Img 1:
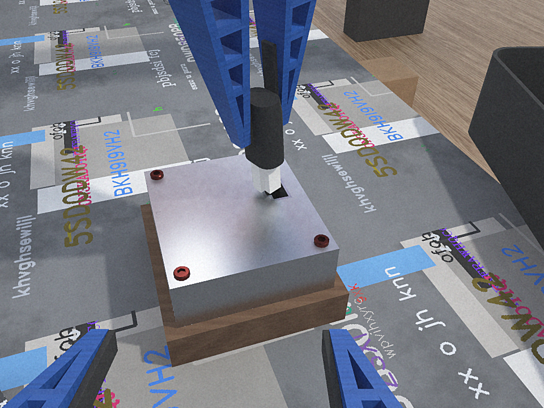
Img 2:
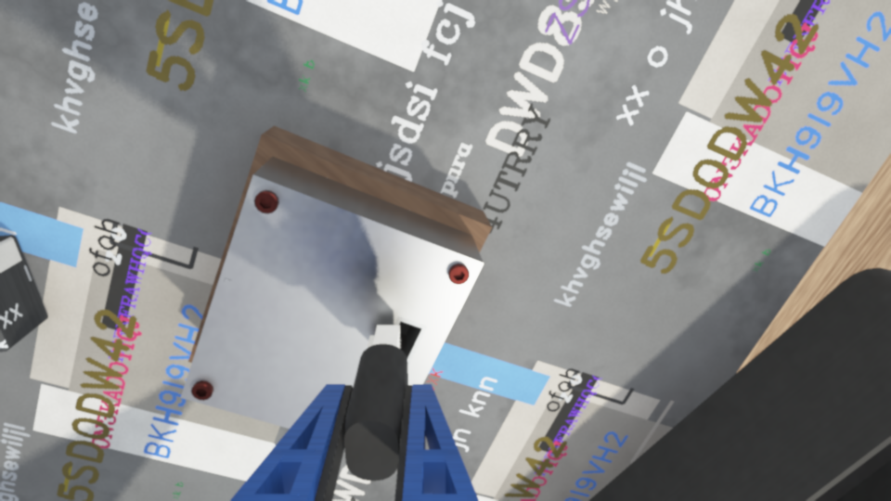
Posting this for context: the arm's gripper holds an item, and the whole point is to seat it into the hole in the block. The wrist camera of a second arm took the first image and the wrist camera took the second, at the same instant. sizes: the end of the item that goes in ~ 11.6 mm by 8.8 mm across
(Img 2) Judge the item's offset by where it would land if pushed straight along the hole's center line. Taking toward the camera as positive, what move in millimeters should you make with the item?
-2.1 mm

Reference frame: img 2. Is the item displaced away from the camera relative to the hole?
No

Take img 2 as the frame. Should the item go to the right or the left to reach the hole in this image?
The right

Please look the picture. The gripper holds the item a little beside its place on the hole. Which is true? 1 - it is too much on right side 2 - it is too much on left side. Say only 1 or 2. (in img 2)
2

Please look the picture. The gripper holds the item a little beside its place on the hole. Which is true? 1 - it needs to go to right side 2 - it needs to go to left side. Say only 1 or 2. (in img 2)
1

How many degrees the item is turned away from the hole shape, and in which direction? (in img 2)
24° counterclockwise

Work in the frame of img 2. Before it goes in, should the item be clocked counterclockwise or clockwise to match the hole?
clockwise

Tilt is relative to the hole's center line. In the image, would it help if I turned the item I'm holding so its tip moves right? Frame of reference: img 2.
No

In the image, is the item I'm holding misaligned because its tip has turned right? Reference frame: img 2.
Yes
